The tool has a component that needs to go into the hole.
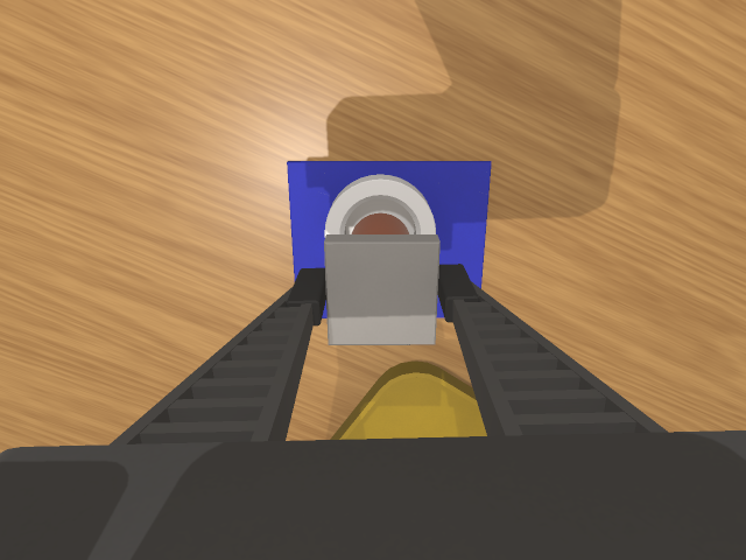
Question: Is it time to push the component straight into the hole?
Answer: Yes. It's lined up and straight, so push it straight in.
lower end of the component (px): (380, 242)
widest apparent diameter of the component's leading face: 60 px
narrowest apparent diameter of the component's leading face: 58 px
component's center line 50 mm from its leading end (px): (381, 287)
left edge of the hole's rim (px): (344, 236)
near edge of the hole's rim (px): (379, 199)
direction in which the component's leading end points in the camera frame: [0.01, -0.36, 0.93]
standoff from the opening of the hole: 7.0 mm
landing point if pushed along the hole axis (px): (380, 237)
